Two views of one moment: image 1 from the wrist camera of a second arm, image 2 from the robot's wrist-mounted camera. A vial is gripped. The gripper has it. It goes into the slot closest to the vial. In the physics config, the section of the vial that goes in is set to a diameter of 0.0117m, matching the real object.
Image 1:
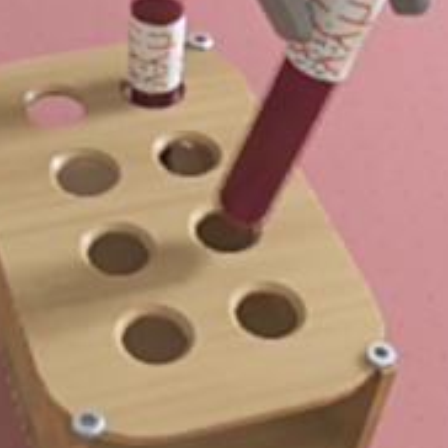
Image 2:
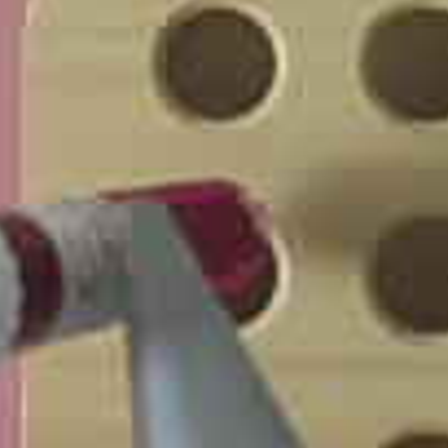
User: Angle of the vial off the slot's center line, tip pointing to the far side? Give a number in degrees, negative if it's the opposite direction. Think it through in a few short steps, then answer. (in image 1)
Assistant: If it were straight, the vial would be seen about 46° from end-on
It's seen about 56° from end-on
Its rear end leans 56 - 46 = 10° to the far side, so its tip points to the near side
So: -10

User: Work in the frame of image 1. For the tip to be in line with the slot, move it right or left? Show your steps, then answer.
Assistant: Tip at [239, 210], slot at [225, 226]
Gap along the axis ≈ 9.1 mm
Pushed straight in, it lands at [234, 243]
Its miss has a component of 11.0 px right
Scale that way ≈ 5.04 px/mm
Offset = 11.0 / 5.04 = 2.2 mm
So: Left

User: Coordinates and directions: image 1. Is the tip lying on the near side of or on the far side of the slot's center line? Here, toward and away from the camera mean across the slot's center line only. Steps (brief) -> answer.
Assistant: Tip at [239, 210], slot at [225, 226]
Gap along the axis ≈ 9.1 mm
Pushed straight in, it lands at [234, 243]
Its miss has a component of 14.9 px to the near side
Scale that way ≈ 3.6 px/mm
Offset = 14.9 / 3.6 = 4.1 mm
So: Near side

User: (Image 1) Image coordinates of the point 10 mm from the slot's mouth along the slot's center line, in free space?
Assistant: [230, 190]

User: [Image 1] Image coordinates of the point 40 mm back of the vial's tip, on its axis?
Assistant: [324, 40]

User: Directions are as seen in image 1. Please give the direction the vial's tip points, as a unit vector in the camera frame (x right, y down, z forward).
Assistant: [-0.24, 0.67, 0.70]

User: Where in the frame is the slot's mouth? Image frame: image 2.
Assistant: [220, 273]

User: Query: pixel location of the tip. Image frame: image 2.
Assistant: [218, 234]

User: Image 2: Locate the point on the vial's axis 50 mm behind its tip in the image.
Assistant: [15, 276]

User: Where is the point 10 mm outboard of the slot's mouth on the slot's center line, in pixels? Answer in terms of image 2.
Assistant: [218, 281]

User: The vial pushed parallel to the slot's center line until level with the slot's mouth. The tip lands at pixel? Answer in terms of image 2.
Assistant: [220, 229]
